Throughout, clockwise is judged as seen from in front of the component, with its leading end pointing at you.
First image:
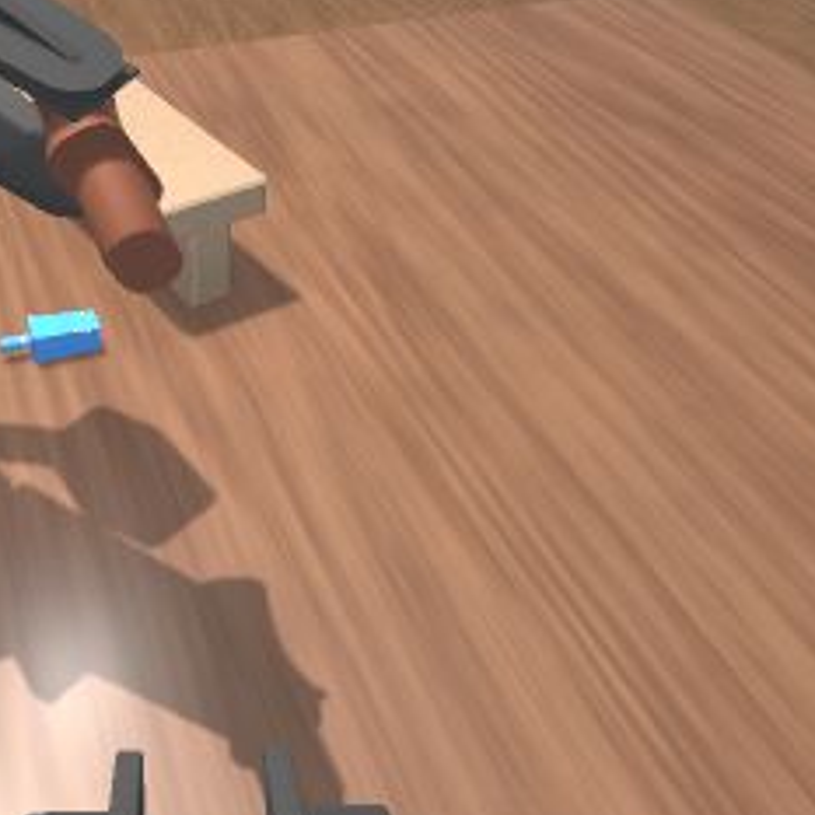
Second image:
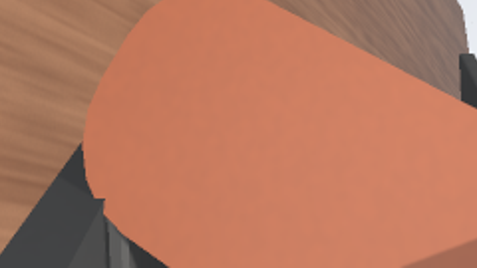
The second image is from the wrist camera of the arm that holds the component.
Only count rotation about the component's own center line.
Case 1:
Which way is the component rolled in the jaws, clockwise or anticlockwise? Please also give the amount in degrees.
anticlockwise, 29°
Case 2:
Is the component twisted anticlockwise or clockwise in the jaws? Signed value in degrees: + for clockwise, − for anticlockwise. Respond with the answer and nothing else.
-29
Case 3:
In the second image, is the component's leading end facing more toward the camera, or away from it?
away
